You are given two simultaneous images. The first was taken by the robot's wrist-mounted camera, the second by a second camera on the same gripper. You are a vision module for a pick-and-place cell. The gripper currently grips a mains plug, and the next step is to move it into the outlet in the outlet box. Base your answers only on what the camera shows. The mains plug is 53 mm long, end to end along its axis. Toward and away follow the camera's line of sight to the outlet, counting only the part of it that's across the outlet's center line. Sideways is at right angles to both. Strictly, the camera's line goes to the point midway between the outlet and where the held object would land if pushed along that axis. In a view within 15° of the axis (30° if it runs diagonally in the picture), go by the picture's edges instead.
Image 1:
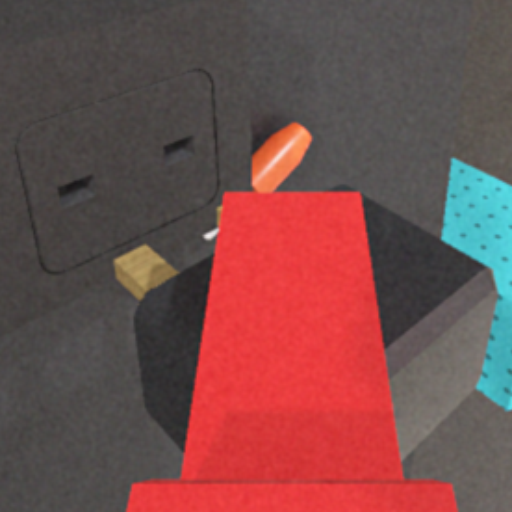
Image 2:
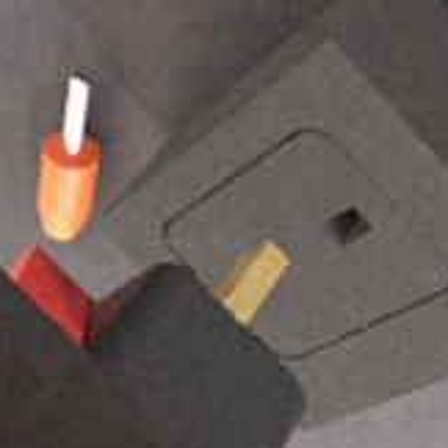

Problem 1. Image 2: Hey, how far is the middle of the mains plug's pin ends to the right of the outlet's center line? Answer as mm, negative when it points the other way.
-7.3
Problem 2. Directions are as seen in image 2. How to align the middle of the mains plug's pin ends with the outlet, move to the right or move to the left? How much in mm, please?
7.3 mm right
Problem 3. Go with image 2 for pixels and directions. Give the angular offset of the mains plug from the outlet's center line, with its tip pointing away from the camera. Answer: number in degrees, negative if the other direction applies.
-1
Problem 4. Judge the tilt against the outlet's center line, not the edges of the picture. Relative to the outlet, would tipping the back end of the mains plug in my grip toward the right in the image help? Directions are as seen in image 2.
Yes
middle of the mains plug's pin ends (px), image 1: (181, 233)
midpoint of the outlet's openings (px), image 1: (131, 170)
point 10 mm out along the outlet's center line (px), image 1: (158, 192)
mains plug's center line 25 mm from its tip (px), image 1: (271, 305)
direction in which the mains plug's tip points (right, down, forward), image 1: [-0.69, -0.36, 0.63]
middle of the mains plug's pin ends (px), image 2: (220, 283)
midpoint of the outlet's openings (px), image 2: (297, 255)
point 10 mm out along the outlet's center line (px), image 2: (271, 296)
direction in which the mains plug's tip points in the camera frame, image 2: [0.51, -0.61, 0.61]
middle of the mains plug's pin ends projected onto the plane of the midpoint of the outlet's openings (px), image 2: (260, 225)
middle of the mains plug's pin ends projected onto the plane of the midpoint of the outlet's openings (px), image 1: (140, 199)
